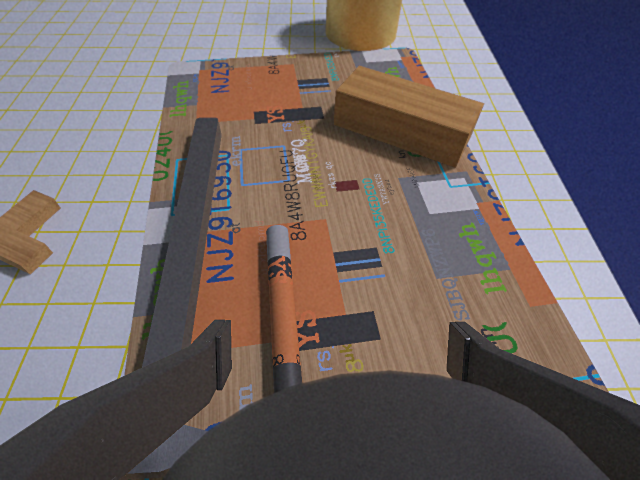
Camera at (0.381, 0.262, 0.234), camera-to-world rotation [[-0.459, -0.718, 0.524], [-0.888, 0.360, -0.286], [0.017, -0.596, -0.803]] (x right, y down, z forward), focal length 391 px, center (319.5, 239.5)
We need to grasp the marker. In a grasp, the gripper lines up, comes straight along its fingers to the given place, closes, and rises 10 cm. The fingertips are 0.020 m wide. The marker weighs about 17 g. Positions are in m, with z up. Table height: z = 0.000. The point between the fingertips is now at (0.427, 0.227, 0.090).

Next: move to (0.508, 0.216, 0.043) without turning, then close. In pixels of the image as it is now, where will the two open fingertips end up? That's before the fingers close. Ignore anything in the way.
(214, 249) and (353, 250)

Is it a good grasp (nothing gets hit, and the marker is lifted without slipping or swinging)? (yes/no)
no

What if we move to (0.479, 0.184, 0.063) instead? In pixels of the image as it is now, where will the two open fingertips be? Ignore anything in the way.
(282, 245) and (435, 247)

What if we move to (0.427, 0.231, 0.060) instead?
(233, 373) and (421, 375)
